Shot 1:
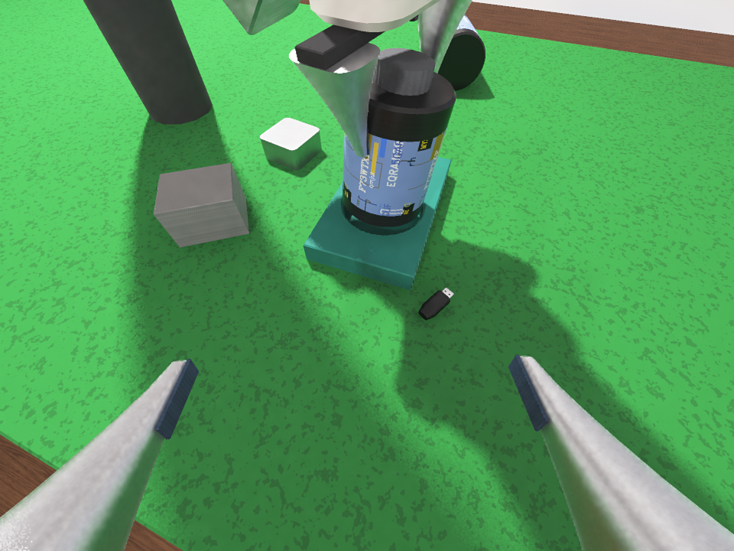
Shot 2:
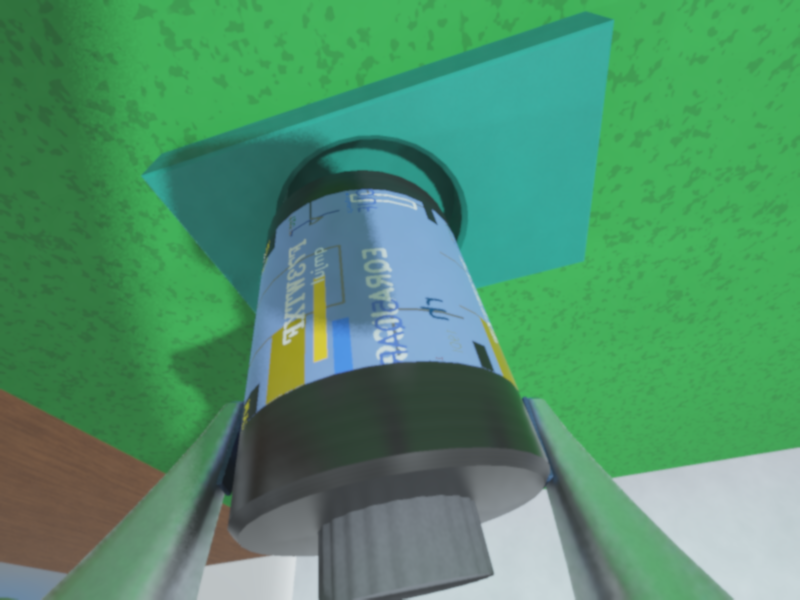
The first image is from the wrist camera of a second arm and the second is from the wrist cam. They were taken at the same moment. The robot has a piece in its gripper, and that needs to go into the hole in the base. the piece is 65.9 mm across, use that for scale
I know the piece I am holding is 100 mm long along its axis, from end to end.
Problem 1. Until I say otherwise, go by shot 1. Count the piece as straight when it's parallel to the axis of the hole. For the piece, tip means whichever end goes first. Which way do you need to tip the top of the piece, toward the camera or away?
toward
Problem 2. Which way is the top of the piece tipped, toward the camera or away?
away
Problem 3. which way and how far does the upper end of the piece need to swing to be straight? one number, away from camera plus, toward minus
-2°
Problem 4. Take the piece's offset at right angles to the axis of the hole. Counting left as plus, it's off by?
1.0 mm
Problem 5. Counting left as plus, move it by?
-1.0 mm
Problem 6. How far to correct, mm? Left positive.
-1.0 mm
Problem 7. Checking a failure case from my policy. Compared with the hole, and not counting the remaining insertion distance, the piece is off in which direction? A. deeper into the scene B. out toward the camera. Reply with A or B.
B
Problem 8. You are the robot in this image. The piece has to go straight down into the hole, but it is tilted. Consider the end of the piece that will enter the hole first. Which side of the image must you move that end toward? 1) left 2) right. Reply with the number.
2
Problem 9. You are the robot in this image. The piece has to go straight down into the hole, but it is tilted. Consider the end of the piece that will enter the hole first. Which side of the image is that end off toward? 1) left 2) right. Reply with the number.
1
